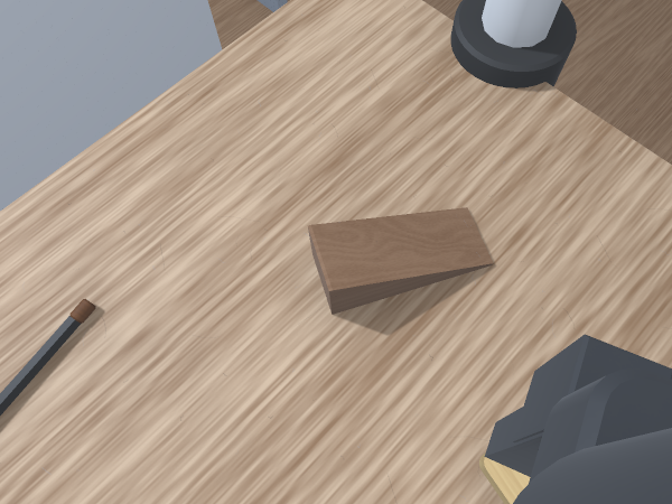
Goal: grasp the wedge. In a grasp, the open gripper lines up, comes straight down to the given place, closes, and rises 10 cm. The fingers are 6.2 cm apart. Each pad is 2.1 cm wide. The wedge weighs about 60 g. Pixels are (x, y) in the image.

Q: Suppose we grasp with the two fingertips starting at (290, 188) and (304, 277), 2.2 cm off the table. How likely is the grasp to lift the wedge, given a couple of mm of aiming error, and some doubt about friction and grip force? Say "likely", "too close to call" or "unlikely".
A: unlikely
